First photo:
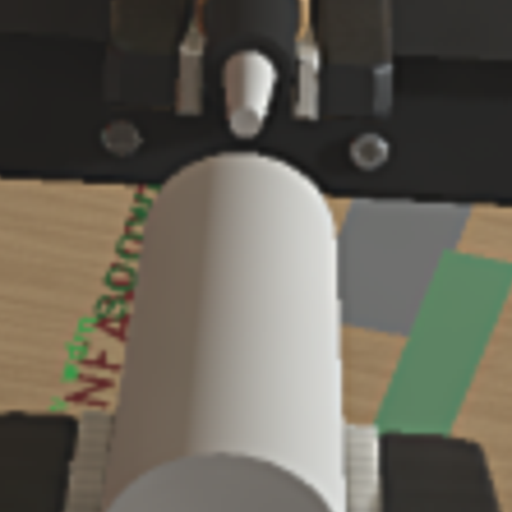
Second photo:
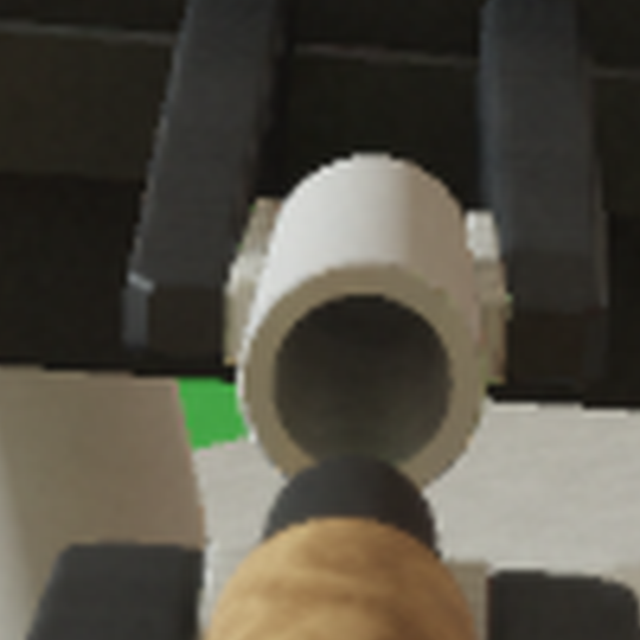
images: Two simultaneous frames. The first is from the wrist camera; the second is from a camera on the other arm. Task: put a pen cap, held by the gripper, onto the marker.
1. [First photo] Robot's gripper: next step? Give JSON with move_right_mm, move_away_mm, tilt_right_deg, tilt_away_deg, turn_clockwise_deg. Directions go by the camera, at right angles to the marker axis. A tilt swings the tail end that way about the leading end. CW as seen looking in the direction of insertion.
{"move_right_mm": 0.0, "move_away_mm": 0.0, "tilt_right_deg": 0, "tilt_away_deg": 0, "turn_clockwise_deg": 0}
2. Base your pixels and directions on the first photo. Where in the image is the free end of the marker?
(245, 122)
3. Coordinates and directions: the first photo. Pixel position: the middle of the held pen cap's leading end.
(239, 240)
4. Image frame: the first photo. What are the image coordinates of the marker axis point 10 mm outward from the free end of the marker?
(243, 170)
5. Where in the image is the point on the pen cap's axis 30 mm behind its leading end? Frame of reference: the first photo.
(227, 456)
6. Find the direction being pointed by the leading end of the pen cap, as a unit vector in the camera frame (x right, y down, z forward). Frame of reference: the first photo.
[0.01, -0.34, 0.94]
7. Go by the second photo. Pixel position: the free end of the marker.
(354, 483)
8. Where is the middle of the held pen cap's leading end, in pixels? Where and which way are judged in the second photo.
(362, 383)
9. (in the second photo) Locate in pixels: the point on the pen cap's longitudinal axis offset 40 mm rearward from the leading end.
(371, 259)
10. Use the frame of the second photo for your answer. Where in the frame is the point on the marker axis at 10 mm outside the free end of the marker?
(358, 435)
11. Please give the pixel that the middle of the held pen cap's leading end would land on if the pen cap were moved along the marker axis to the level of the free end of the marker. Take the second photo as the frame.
(354, 483)
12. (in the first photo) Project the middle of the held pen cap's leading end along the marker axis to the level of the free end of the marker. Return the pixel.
(245, 122)
